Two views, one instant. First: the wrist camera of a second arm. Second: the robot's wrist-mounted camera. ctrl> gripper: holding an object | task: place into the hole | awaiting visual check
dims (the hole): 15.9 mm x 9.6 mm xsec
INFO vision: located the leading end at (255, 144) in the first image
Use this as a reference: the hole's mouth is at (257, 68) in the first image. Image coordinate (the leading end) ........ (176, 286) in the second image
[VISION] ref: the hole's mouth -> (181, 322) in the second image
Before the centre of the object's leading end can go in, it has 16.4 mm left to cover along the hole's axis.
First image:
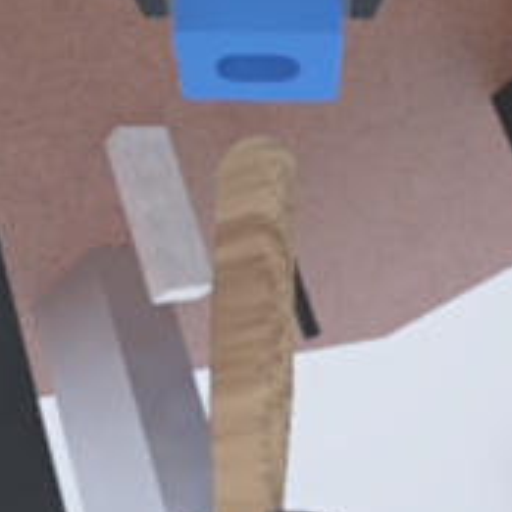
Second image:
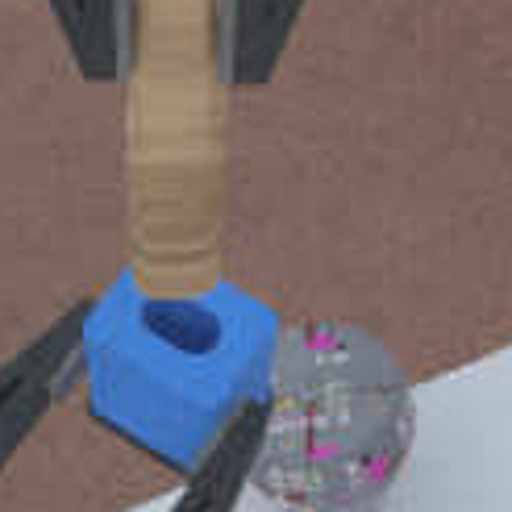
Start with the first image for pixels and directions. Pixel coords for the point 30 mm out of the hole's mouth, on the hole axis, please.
(254, 220)
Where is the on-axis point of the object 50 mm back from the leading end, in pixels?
(249, 431)
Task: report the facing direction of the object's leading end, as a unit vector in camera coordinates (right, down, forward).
[0.02, -0.93, 0.37]
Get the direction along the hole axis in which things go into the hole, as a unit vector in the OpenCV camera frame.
[0.02, -0.93, 0.38]
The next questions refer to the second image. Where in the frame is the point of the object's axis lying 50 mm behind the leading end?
(176, 115)
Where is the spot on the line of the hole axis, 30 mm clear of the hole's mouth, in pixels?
(181, 238)
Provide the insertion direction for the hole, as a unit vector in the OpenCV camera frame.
[0.03, 0.41, 0.91]
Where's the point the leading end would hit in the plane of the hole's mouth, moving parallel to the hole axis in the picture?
(176, 329)
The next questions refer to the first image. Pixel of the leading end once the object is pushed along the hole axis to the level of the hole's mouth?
(257, 63)
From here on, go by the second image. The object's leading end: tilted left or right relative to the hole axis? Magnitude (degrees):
0°
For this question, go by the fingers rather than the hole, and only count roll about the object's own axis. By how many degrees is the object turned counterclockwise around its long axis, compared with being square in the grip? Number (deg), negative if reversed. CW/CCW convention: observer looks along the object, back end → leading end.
5
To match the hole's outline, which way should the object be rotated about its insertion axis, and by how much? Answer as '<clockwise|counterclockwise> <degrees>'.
clockwise 37
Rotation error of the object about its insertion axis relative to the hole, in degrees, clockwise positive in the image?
-37
